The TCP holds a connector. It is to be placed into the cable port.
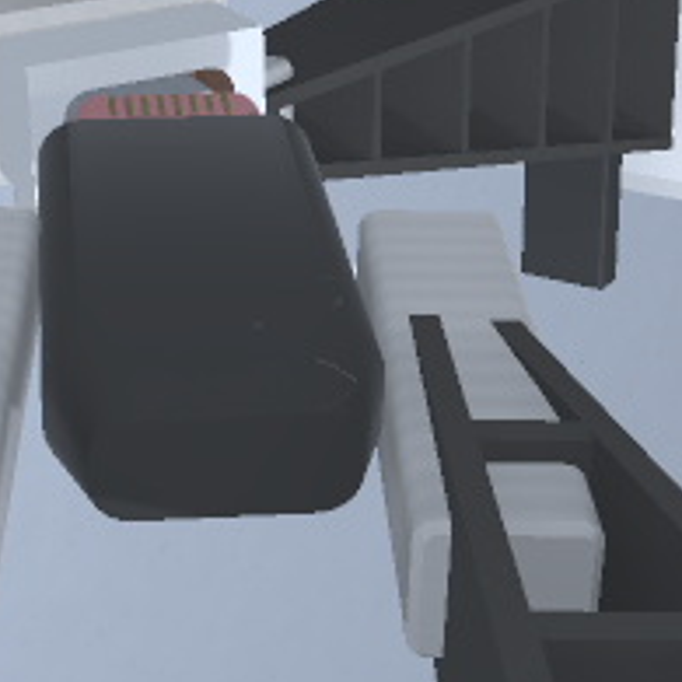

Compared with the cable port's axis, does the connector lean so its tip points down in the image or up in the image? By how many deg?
up, 6°
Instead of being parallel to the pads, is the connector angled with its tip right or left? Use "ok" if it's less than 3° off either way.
left
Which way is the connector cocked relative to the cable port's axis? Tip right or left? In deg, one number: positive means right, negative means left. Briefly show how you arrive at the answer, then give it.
Tip at (166, 125)
30 mm back along its center line: (203, 336)
If it were straight, that would be at (375, 271)
The difference has a component of 158.1 px left
At about 15.28 px/mm, that's 158.1 / 15.28 = 10.3 mm
Its tail end leans asin(10.3 / 30) = 20° that way, so its tip points right
Answer: 20
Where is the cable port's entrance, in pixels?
(151, 114)
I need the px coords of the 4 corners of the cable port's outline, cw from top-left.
(61, 94), (233, 63), (236, 134), (66, 167)
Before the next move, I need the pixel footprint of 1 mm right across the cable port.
12.3
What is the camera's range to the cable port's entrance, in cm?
13.6 cm
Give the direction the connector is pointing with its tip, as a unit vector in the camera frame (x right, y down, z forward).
[-0.08, -0.39, 0.92]
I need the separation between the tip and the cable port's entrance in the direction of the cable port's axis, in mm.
2.8 mm
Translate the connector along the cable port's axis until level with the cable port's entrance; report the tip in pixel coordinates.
(151, 114)
